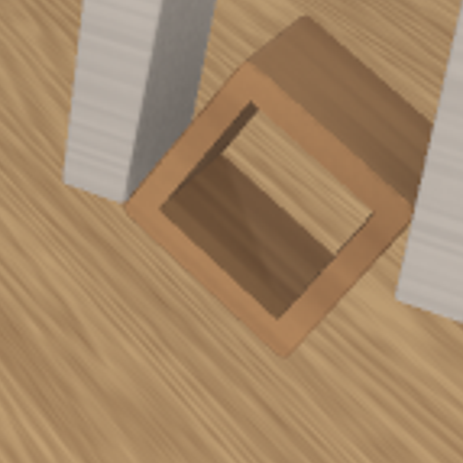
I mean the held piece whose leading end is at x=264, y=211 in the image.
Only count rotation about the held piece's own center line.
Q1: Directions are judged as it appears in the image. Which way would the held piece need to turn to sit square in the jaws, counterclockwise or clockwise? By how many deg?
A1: 26 degrees counterclockwise

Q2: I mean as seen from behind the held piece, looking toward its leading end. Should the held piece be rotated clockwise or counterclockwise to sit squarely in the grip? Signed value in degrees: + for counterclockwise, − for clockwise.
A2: -26

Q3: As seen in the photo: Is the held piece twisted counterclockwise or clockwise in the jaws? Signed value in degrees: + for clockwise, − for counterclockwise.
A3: +26

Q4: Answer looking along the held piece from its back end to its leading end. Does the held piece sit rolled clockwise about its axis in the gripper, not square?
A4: no
